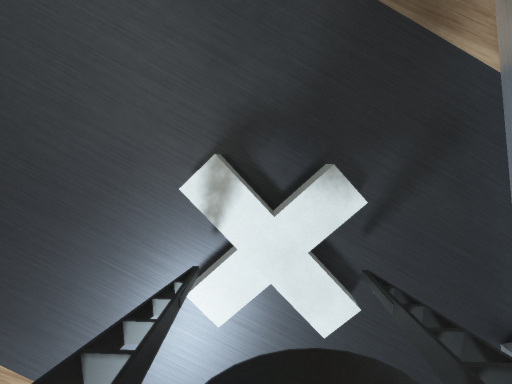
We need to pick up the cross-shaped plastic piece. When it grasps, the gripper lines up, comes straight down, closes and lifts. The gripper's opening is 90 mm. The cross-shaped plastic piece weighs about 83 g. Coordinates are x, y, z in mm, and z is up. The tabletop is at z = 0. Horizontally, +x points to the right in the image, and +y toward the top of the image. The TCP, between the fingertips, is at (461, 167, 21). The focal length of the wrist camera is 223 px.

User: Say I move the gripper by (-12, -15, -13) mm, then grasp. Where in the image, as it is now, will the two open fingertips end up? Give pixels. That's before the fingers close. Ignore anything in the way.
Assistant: (187, 281) and (331, 285)

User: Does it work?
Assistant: No.
